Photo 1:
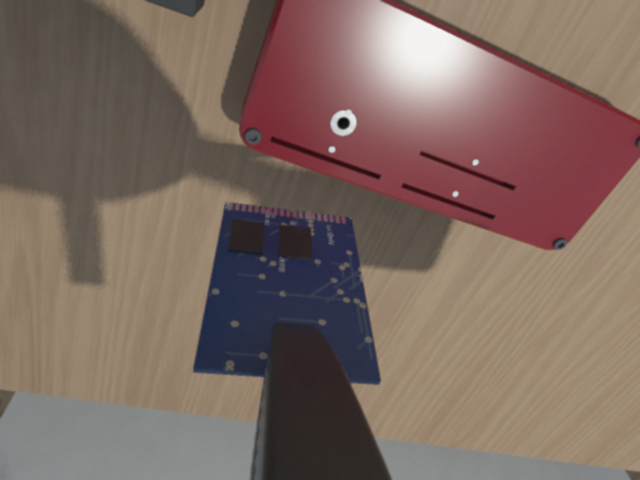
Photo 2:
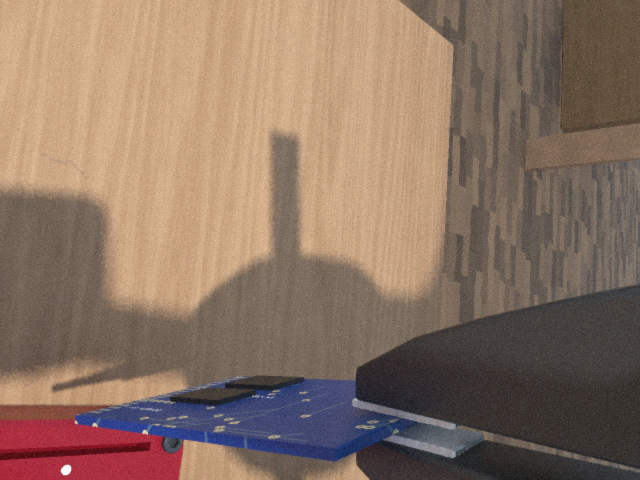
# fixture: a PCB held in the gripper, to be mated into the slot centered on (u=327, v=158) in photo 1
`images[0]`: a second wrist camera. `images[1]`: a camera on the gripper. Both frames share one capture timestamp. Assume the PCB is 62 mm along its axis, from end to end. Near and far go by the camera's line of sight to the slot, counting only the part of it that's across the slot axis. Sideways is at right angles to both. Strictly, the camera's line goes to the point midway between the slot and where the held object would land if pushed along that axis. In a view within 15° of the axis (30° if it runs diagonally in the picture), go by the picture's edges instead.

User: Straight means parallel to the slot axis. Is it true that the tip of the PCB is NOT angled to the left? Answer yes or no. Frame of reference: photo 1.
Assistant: yes
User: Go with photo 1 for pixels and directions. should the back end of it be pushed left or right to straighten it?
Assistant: right
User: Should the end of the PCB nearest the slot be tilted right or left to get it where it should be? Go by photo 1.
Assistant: left
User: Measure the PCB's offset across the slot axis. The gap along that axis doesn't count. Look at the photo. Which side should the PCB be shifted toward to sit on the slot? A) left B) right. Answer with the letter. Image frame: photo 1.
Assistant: B
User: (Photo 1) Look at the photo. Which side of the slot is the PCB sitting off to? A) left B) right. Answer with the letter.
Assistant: A
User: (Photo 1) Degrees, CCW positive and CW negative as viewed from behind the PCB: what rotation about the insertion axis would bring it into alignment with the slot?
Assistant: -12°
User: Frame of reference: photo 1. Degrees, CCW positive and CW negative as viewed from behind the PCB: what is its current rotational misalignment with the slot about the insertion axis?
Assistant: 12°
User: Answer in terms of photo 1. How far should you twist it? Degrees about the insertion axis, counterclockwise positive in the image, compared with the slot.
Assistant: -12
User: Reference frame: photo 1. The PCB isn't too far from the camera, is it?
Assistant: Yes, it is.
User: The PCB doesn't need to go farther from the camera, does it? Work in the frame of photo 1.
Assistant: No, it doesn't.
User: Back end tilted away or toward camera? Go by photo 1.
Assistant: away
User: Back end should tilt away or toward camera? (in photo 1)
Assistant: toward
